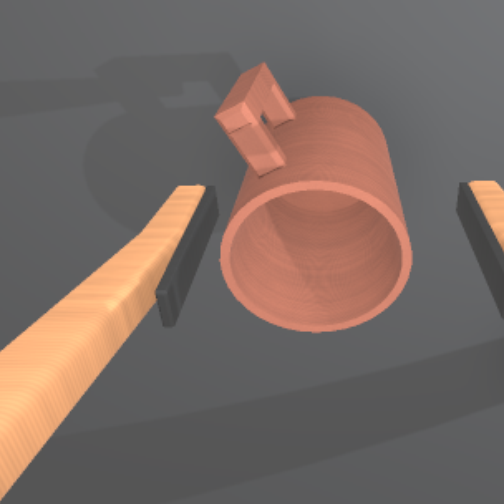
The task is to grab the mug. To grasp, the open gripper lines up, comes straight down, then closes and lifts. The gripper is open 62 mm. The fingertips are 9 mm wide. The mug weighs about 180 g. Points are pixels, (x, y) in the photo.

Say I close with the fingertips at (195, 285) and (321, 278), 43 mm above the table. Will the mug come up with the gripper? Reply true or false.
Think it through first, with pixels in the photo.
Way in: clear.
Between the pads: nothing. They close 4 mm to the side of it.
Answer: false
